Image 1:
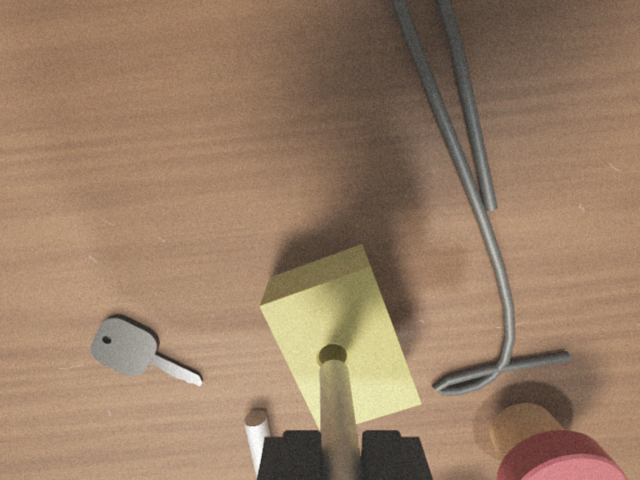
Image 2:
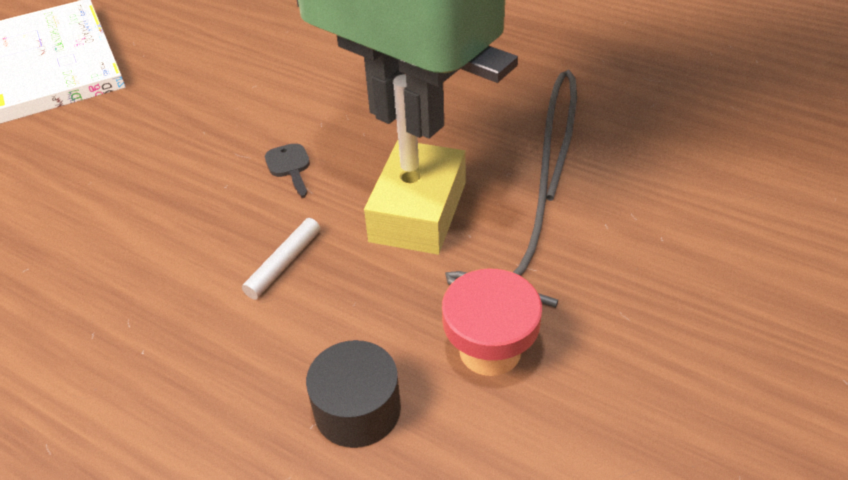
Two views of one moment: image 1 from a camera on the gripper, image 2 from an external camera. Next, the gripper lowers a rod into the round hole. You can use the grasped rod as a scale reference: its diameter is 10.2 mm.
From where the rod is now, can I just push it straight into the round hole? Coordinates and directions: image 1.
Yes. It's lined up and straight, so guide it straight in.
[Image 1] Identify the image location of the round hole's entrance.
(332, 357)
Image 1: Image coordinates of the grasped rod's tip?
(333, 372)
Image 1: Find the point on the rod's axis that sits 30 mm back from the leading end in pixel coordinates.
(340, 449)
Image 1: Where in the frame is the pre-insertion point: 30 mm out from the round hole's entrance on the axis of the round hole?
(336, 423)
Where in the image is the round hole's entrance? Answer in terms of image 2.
(410, 175)
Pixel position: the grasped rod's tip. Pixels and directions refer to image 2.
(409, 165)
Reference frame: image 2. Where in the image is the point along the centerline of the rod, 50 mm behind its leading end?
(404, 90)
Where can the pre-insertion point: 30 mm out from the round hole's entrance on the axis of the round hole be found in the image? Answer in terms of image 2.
(407, 132)
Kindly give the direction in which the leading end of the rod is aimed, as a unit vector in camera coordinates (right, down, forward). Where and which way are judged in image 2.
[0.04, 0.68, 0.74]
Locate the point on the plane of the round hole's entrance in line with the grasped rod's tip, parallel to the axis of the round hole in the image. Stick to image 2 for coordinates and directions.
(410, 176)
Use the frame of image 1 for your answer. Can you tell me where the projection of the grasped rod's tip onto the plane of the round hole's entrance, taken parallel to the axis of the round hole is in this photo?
(333, 357)
